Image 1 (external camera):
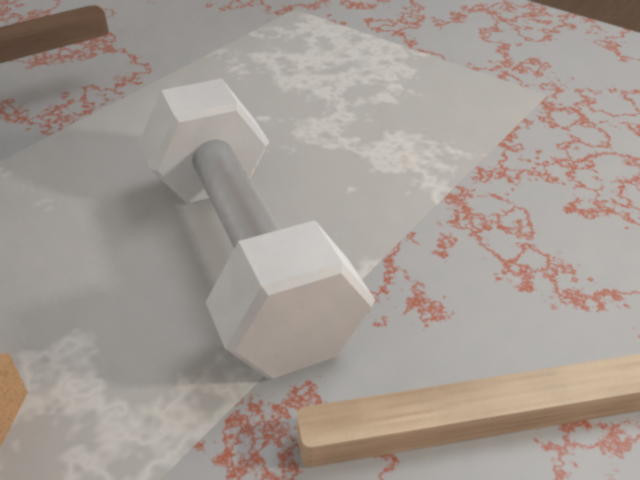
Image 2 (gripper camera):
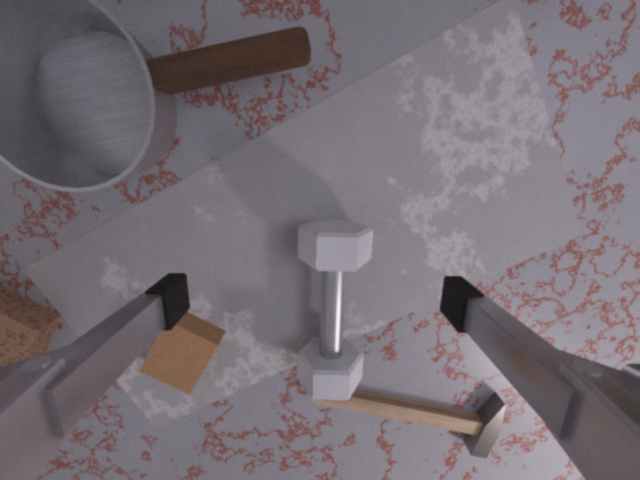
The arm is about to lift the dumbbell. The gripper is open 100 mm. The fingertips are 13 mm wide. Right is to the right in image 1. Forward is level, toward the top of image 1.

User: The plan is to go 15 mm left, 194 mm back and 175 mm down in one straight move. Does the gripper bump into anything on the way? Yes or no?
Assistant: Yes
